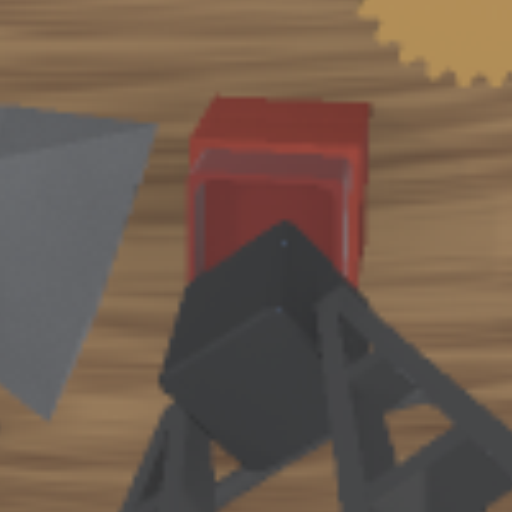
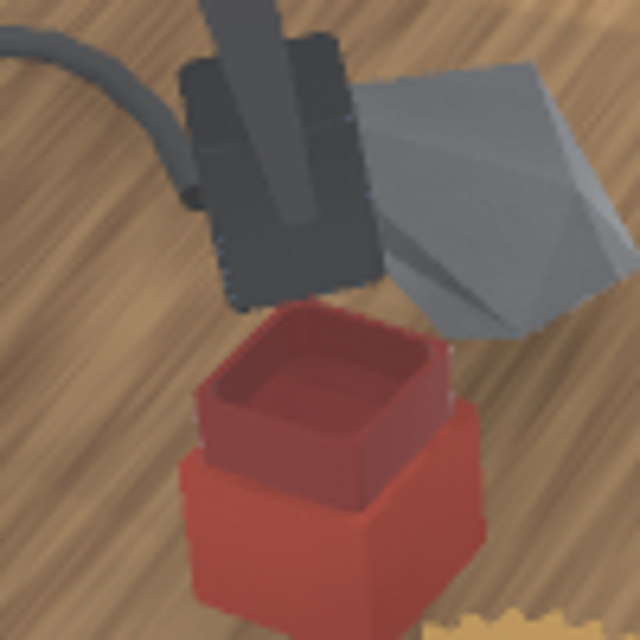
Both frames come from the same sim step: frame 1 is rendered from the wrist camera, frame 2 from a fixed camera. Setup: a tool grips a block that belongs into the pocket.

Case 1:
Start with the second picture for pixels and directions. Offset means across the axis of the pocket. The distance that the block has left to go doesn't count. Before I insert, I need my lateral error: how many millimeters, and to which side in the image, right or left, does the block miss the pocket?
1.4 mm, left

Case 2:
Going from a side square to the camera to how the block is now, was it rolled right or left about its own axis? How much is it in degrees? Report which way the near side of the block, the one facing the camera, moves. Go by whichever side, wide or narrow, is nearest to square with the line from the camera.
0°

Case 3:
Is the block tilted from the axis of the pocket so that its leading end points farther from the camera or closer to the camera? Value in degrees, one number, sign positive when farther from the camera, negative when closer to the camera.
1

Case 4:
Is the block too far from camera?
No
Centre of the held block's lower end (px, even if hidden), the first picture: [277, 298]
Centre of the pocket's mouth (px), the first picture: [264, 246]
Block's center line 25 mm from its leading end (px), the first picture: [264, 393]
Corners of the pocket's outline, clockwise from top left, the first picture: [194, 177], [337, 186], [332, 311], [194, 301]
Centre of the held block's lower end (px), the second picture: [299, 254]
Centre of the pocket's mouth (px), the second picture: [321, 370]
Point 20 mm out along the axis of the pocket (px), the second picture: [310, 248]
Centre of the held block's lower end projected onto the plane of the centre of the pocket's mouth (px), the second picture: [313, 396]
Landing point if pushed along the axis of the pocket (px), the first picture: [296, 237]

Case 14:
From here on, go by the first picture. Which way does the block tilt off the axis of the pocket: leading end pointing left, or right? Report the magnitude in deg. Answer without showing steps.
Left, 5°

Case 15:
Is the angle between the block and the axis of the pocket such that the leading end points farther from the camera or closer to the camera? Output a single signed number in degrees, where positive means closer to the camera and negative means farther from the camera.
3
